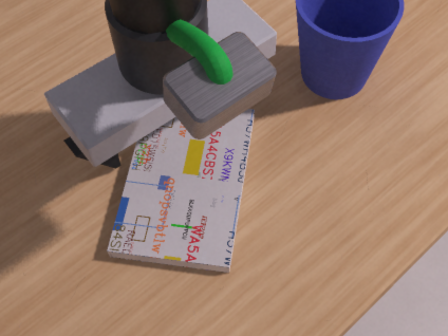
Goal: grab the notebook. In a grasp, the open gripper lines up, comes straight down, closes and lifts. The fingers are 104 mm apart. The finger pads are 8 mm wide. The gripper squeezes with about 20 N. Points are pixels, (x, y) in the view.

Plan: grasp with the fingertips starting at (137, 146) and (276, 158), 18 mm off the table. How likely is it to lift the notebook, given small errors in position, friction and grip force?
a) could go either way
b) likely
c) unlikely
c
